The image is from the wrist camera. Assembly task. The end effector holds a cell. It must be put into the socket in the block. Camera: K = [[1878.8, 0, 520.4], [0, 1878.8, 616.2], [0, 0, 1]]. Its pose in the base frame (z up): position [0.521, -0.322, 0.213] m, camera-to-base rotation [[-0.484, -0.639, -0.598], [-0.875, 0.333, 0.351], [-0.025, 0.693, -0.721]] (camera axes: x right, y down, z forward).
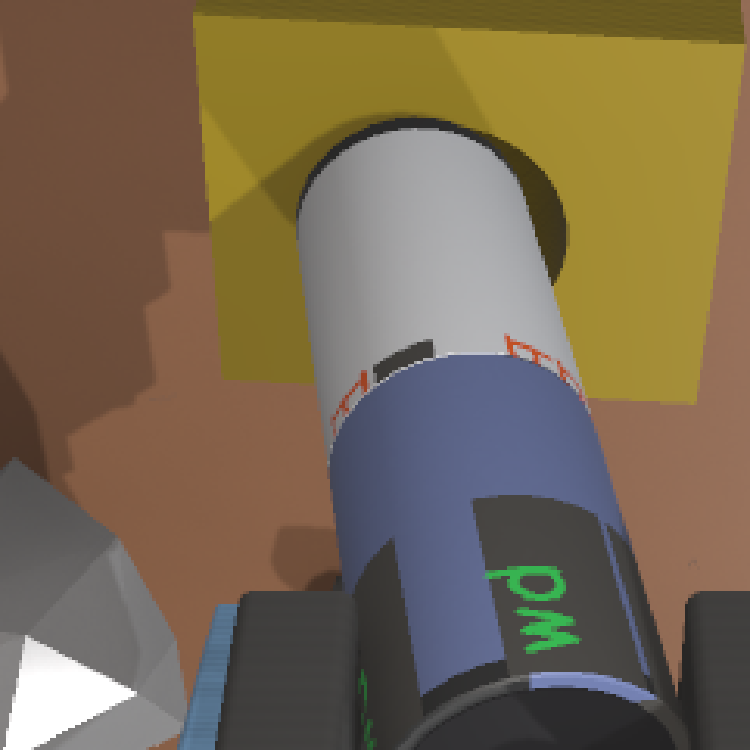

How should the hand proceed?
Tilt the cell's tail end 10° left, pivoting on its leading end. Shift the cell 3.2 mm right and 2.5 mm to the far side. Then push it straight in.

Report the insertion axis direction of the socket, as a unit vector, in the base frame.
[0.00, 0.00, -1.00]

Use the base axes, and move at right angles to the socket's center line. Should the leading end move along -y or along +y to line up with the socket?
-y

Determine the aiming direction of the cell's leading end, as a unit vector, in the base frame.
[0.08, 0.16, -0.98]
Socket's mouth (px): (443, 236)
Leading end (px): (410, 220)
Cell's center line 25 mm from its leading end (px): (445, 381)
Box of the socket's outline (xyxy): [320, 124, 567, 338]
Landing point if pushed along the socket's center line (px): (411, 209)
